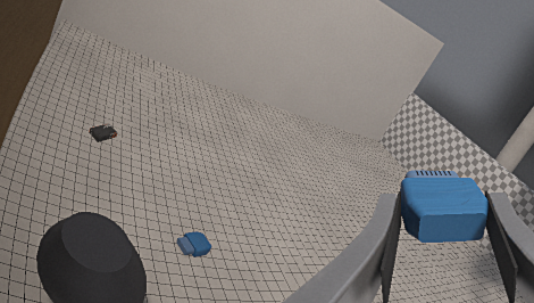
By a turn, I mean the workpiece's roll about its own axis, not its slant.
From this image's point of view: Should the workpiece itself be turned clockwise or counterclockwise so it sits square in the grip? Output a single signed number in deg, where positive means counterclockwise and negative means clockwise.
6
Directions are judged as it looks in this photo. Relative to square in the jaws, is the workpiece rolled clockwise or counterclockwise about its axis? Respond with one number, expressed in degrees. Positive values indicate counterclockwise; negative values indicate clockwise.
-6
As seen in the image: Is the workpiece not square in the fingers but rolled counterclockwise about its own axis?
No
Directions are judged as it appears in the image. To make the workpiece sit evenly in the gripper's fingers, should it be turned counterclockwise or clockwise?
Counterclockwise
